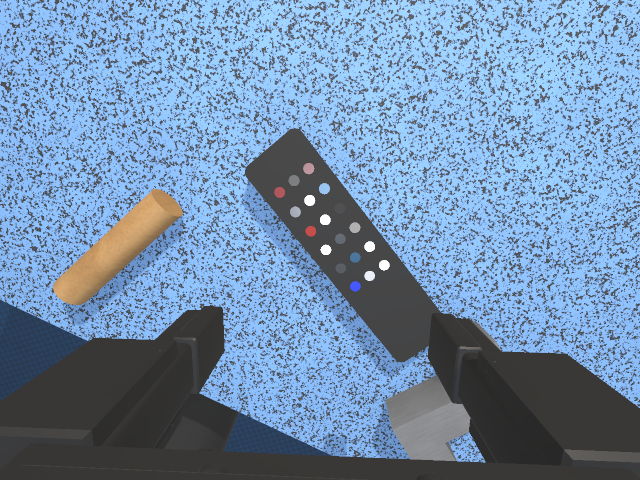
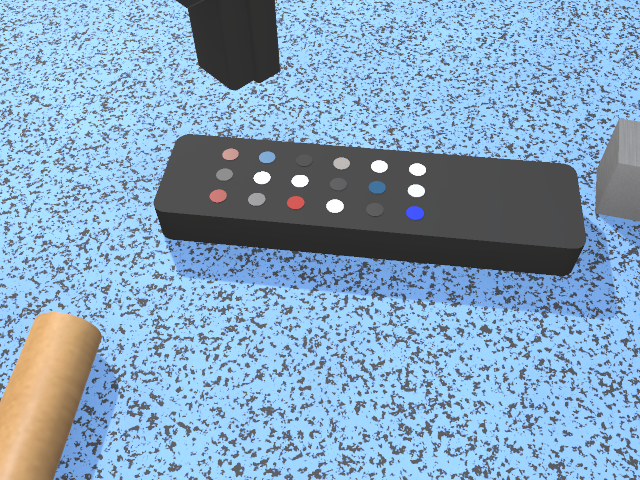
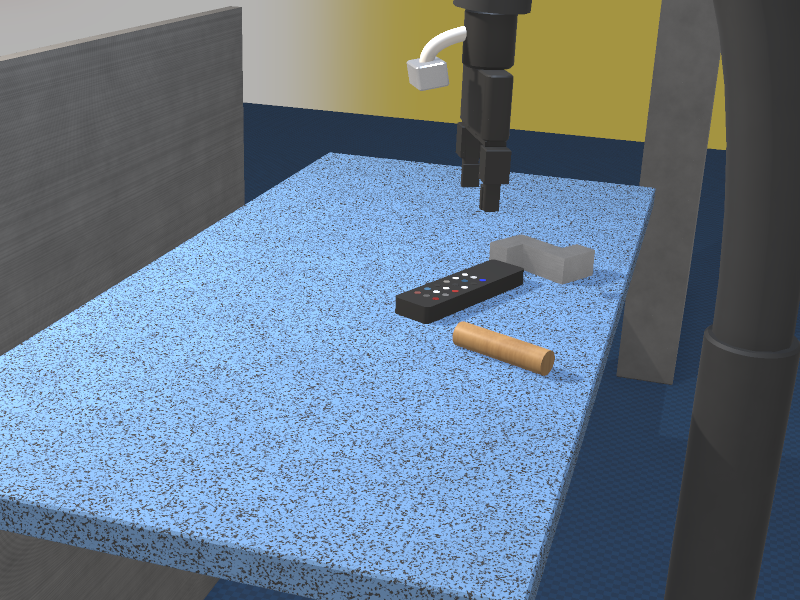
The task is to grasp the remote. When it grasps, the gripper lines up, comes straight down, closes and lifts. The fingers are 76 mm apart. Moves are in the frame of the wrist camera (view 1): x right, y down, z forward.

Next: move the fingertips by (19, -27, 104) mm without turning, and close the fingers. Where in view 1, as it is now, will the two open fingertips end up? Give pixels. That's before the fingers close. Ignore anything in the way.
(295, 248) and (405, 251)

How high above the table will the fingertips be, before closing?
8 mm

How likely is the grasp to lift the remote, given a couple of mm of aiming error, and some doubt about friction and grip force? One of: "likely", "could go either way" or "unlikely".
could go either way

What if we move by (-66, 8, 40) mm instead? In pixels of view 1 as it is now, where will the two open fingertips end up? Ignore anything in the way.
(115, 324) and (267, 329)

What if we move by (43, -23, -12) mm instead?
(342, 269) and (573, 276)

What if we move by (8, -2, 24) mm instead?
(258, 310) and (429, 315)

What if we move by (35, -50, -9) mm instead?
(317, 192) and (540, 197)

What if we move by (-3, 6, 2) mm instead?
(216, 345) and (419, 352)

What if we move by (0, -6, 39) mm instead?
(247, 295) and (401, 299)

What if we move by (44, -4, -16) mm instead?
(344, 330) and (583, 338)

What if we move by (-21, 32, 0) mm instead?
(168, 416) and (372, 424)
